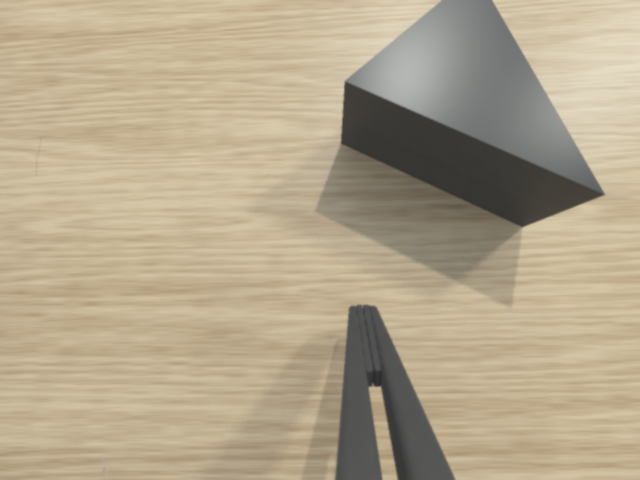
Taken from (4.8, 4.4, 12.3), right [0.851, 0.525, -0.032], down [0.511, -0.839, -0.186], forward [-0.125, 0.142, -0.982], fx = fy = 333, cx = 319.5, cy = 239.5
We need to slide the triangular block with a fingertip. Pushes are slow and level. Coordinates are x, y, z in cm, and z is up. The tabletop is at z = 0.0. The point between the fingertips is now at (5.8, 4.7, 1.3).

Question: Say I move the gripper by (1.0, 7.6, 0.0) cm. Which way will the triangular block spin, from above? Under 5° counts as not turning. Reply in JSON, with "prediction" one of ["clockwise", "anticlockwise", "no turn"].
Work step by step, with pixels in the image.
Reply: The push goes from (362, 311) to (496, 136).
In the image, it goes mostly up.
The center of mass is at (448, 114). Projected to the push's height, it's at (442, 123).
The push's line passes right of the center of mass.
Pushing up, right of the center of mass, turns it counterclockwise.
Answer: {"prediction": "anticlockwise"}
